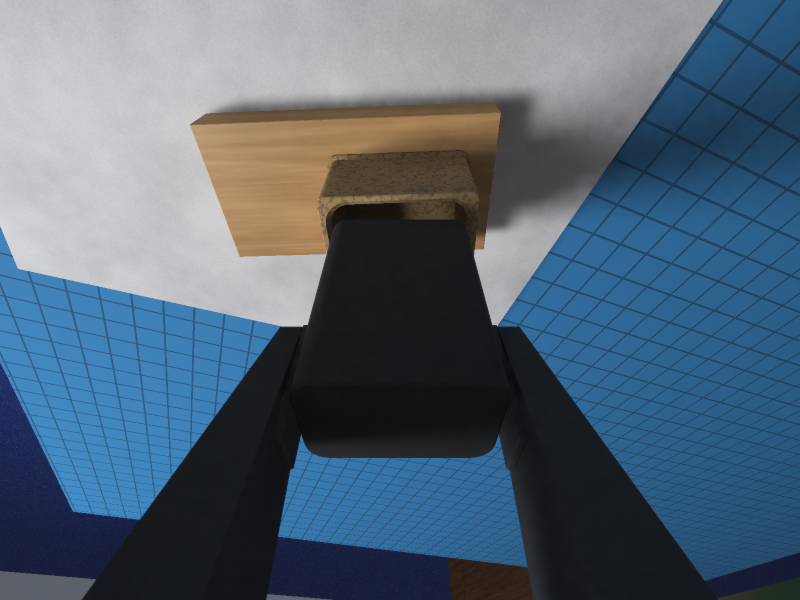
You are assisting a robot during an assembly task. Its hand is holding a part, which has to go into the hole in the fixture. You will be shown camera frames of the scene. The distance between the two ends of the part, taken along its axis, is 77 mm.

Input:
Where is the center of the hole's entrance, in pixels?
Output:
(399, 246)
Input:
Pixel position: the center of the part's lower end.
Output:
(399, 257)
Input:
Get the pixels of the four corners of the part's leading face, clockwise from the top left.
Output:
(332, 220), (467, 220), (458, 289), (341, 289)
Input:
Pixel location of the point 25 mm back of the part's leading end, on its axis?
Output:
(399, 296)
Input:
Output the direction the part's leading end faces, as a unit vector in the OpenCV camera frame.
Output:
[0.00, -0.65, 0.76]
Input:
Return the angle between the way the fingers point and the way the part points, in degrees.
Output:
0
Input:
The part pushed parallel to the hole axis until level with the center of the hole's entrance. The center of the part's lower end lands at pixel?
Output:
(399, 250)
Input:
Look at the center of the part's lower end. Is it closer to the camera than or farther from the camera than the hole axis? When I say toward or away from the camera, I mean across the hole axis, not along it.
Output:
farther
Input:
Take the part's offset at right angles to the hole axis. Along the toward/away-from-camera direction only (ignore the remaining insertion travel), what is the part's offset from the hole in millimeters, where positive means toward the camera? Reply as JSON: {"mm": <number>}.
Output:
{"mm": -2}
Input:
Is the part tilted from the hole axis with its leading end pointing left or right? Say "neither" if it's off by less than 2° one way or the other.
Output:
neither
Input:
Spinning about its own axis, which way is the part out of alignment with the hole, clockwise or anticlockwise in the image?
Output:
It's out clockwise.
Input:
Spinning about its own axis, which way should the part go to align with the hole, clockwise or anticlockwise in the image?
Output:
It should go anticlockwise.
